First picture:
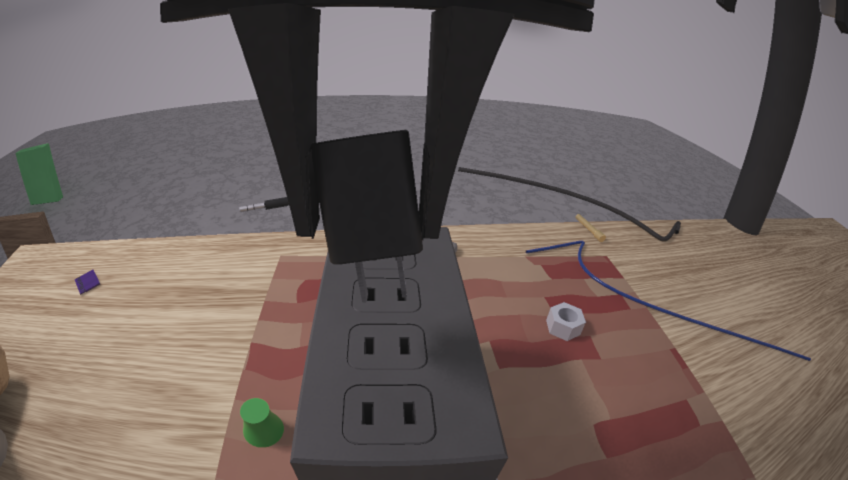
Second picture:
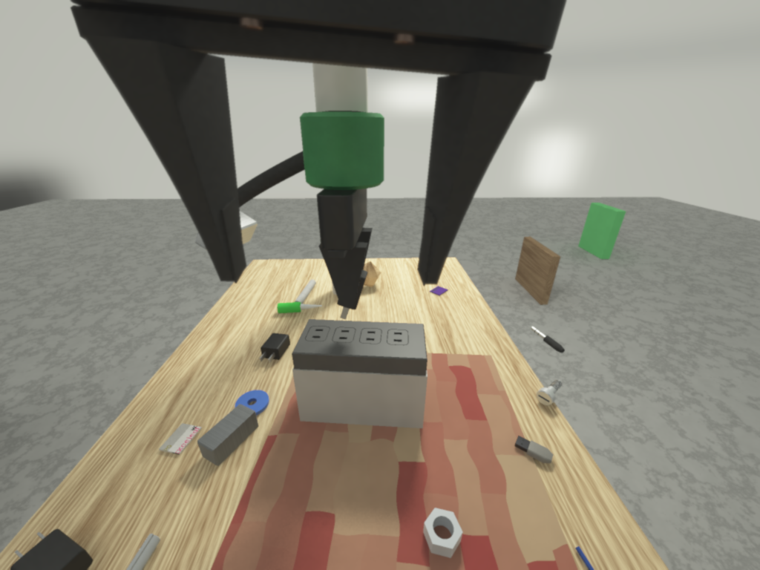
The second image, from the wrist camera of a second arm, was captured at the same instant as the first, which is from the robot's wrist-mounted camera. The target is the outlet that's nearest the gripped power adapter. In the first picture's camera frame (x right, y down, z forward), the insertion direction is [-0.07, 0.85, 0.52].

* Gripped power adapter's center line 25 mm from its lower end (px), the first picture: [372, 220]
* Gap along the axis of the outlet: 22.6 mm
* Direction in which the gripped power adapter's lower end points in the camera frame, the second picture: [-0.30, 0.91, 0.30]
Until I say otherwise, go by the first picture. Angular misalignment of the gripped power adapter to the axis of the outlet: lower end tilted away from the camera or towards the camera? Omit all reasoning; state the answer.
Towards
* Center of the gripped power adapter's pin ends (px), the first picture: [384, 296]
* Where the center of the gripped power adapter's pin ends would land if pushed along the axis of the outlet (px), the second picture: [344, 334]
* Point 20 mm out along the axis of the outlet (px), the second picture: [343, 318]
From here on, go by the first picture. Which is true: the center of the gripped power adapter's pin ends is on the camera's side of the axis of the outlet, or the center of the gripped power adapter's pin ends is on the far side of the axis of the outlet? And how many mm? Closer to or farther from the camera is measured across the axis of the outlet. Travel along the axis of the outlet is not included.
0.6 mm to the far side
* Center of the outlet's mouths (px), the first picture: [387, 345]
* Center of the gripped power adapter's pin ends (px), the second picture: [343, 316]
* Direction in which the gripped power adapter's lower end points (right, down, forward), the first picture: [0.12, 0.96, 0.27]
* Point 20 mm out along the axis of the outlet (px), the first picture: [387, 303]
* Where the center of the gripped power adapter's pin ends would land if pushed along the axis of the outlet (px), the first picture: [384, 344]
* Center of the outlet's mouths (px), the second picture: [344, 334]
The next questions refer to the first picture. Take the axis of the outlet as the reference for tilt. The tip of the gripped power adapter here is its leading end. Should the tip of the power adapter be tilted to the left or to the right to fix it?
The tip should be tilted to the left.
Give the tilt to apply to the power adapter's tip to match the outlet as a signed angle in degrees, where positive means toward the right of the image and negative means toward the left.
-9°
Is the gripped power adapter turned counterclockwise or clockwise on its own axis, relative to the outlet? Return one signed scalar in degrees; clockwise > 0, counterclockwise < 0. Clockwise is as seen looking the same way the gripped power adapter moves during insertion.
0
